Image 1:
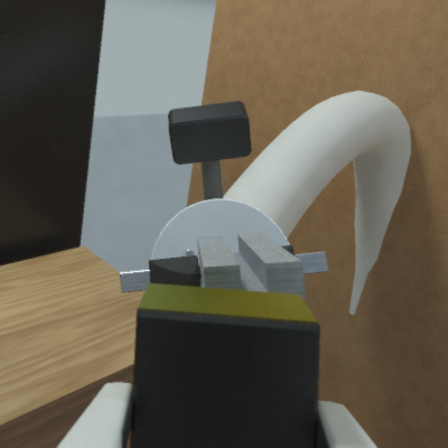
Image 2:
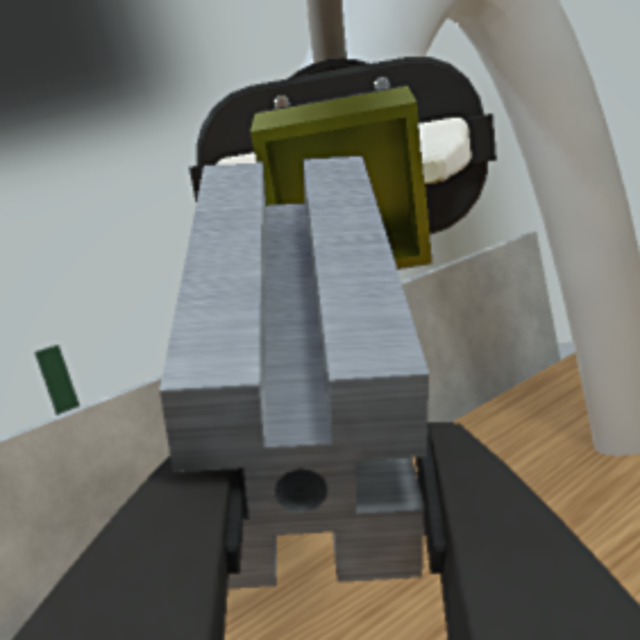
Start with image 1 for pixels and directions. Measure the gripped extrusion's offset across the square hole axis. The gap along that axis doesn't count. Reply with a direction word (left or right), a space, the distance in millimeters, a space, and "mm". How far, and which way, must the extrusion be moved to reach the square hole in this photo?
left 12.5 mm
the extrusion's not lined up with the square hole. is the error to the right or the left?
to the right
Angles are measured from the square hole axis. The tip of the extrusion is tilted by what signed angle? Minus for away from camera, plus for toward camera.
+3°
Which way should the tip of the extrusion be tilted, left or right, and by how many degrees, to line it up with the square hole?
Left, 2 degrees
